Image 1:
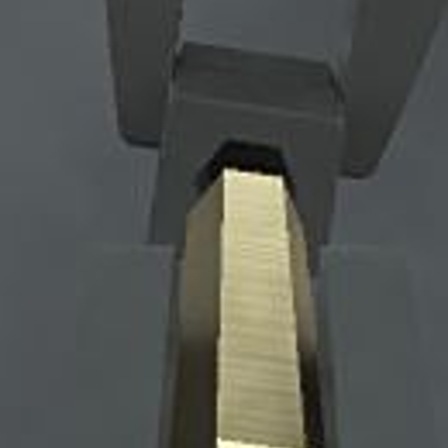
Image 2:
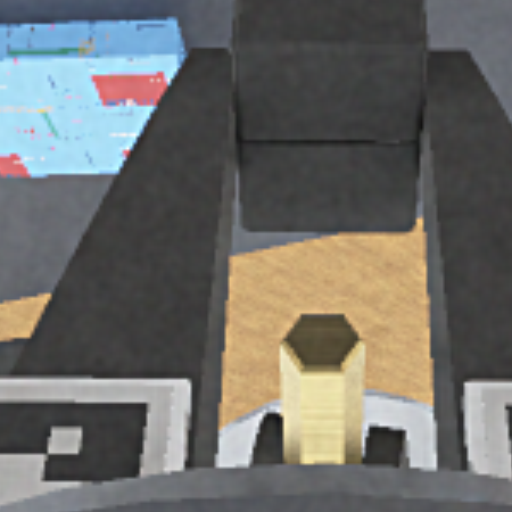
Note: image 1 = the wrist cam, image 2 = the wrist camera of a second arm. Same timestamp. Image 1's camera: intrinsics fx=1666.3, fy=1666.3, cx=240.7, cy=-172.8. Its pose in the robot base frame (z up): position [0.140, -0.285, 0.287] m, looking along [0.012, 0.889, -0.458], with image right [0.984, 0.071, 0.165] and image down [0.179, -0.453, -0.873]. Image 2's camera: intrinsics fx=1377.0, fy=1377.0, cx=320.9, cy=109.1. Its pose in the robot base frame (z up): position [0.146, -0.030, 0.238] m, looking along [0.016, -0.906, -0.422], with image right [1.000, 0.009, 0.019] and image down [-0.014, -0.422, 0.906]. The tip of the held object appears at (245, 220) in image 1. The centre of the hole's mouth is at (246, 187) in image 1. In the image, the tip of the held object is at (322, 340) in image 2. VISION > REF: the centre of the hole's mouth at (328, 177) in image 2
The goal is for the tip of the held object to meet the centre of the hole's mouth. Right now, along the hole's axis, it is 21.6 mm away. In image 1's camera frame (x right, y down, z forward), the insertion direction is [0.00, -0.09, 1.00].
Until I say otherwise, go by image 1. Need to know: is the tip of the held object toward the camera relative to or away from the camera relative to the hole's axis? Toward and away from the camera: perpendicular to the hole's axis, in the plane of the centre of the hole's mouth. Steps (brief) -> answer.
Image 1: tip at (245, 220), hole at (246, 187)
Image 2: tip at (322, 340), hole at (328, 177)
Let g be the gap along the axis, d the offset away from image 1's camera, and s the offset to the right in image 1
s ≈ 0.0 mm
In image 1 it looks 2.6 mm out along the axis: 0.3 g + 0.95 d = 2.6
In image 2 it looks 17.9 mm out along the axis: 0.7 g - 0.71 d + 0.11 s = 17.9
Solving: g = 21.5 mm, d = -4.0 mm
=> Toward
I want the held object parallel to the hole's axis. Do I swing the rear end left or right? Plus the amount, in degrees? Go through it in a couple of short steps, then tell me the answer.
Tip at (245, 220)
30 mm back along its center line: (247, 372)
If it were straight, that would be at (245, 371)
The difference has a component of 2.2 px right
At about 15.66 px/mm, that's 2.2 / 15.66 = 0.1 mm
Its rear end leans asin(0.1 / 30) = 0° that way
=> 0°
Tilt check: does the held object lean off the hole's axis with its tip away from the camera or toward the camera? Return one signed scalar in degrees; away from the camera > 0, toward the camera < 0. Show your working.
Tip at (245, 220)
30 mm back along its center line: (247, 372)
If it were straight, that would be at (245, 371)
The difference has a component of 0.3 px away from the camera
At about 15.15 px/mm, that's 0.3 / 15.15 = 0.0 mm
Its rear end leans asin(0.0 / 30) = 0° that way
=> 0
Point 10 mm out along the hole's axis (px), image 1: (245, 221)
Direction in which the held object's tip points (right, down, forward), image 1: [0.00, -0.09, 1.00]
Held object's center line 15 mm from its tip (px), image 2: (322, 419)
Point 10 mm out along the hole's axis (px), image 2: (328, 243)
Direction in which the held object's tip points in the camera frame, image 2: [0.00, -0.73, -0.68]
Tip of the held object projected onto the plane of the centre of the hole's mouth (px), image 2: (322, 206)
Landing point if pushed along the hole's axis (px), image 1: (246, 146)
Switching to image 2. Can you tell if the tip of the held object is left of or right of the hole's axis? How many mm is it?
0.6 mm left
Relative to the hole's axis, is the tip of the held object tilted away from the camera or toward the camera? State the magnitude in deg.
0°
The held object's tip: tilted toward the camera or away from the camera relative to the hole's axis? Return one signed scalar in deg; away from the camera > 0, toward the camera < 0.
0
